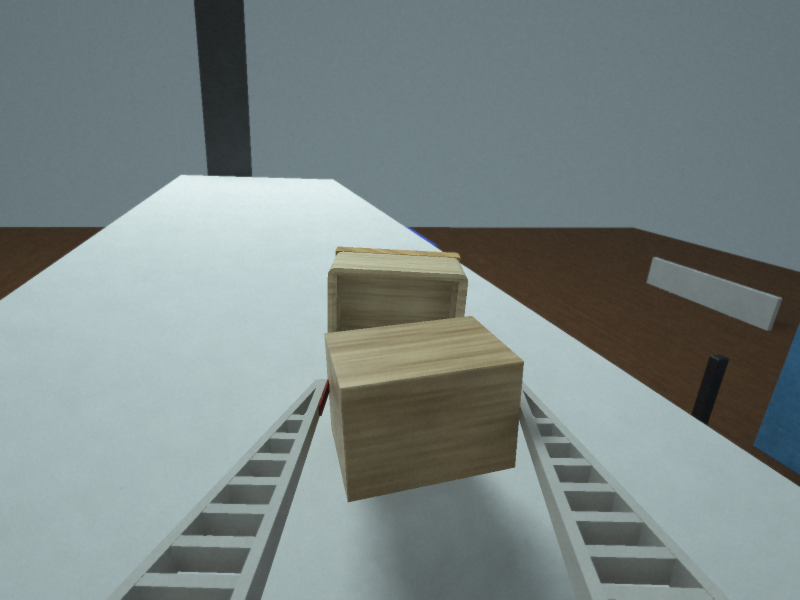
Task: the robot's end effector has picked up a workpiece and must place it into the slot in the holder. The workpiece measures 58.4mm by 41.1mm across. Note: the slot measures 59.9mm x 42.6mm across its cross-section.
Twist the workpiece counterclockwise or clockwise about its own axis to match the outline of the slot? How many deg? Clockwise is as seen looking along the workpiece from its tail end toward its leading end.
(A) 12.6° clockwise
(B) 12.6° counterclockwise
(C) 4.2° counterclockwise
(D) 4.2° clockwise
D

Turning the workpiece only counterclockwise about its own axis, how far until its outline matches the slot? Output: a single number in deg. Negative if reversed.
-4.2

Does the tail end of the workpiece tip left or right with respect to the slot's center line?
Right

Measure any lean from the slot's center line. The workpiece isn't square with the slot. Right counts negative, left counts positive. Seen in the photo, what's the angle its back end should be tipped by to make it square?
14.4°

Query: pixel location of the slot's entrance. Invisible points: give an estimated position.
(395, 320)

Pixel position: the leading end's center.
(401, 371)

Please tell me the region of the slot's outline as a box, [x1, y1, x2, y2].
[335, 276, 459, 360]

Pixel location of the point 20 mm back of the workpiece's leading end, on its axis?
(416, 397)

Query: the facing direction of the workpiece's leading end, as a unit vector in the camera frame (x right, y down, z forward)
[-0.26, -0.32, 0.91]

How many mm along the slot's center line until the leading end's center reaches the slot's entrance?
51.6 mm

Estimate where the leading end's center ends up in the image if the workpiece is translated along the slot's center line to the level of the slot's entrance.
(399, 321)
